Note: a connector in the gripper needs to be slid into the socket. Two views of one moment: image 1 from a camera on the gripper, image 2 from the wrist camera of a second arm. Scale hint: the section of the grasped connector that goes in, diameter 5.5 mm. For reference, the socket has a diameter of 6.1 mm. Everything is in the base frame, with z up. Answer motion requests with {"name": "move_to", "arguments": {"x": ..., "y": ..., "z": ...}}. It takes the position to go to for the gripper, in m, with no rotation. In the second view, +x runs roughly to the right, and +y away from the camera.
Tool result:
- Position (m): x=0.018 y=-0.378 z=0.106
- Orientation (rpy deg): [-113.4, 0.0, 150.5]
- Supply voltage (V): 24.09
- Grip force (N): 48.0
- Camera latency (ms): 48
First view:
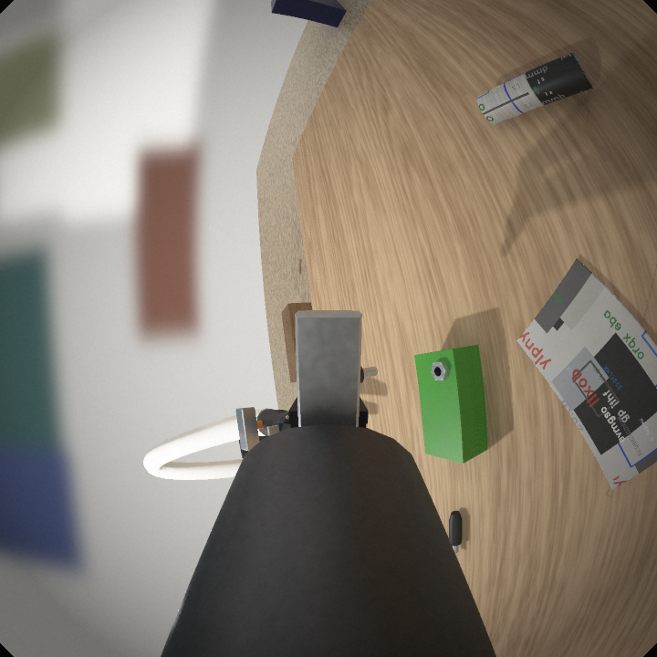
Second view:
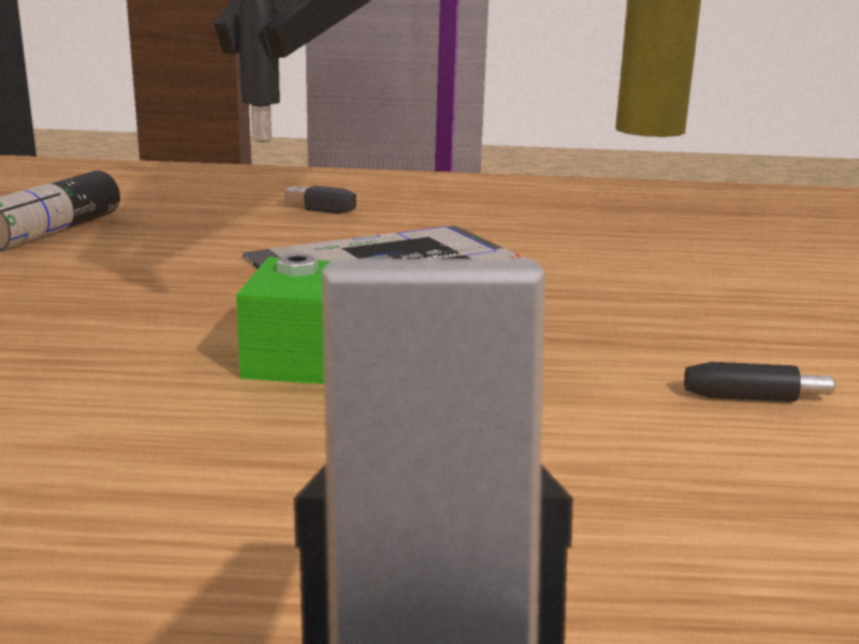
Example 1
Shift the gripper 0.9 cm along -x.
{"name": "move_to", "arguments": {"x": 0.009, "y": -0.378, "z": 0.106}}
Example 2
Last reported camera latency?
48 ms
